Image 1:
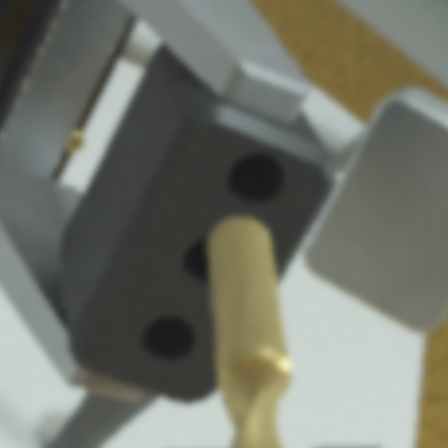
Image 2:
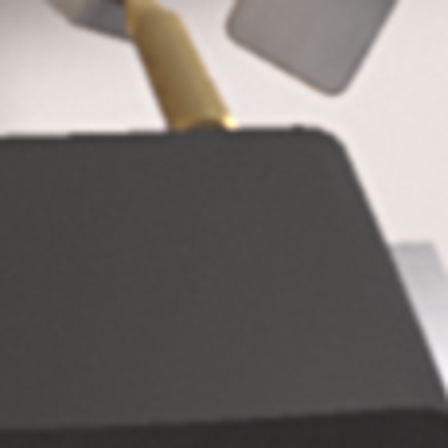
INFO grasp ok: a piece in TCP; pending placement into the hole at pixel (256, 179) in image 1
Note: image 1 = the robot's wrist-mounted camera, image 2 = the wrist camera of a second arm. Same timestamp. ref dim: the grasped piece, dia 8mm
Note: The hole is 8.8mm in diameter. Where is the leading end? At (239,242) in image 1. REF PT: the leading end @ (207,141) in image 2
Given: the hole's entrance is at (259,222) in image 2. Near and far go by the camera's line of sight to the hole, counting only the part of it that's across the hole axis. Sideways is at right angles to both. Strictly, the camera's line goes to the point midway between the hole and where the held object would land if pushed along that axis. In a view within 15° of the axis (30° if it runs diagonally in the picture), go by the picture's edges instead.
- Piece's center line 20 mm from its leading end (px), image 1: (247,316)
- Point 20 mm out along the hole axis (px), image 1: (281,235)
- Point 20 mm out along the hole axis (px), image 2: (227,118)
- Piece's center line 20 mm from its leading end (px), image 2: (176,74)
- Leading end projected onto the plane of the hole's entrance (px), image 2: (244,280)
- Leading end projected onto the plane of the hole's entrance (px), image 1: (210,166)

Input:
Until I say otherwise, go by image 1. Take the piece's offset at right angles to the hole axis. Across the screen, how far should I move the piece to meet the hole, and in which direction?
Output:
5.6 mm to the right

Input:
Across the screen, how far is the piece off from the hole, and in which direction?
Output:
5.6 mm to the left

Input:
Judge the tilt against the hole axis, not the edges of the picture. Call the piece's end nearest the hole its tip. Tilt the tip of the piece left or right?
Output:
Left

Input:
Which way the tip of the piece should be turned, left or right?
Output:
It should be turned to the left.

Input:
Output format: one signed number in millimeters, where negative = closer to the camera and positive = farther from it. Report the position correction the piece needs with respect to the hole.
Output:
4.8

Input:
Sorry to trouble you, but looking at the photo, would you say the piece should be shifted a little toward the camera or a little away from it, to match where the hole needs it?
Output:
away

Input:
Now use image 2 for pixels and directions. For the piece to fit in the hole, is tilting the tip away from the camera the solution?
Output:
Yes
